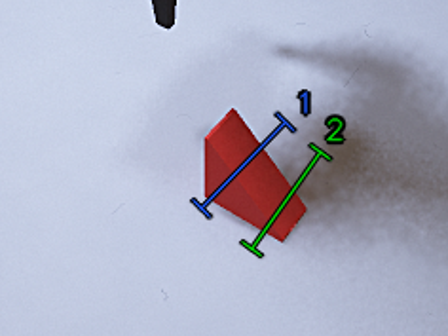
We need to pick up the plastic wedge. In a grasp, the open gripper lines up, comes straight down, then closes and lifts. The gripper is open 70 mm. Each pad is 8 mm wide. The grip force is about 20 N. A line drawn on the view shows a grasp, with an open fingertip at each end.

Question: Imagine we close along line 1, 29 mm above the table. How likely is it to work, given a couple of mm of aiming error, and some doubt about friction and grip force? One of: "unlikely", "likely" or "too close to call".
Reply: likely
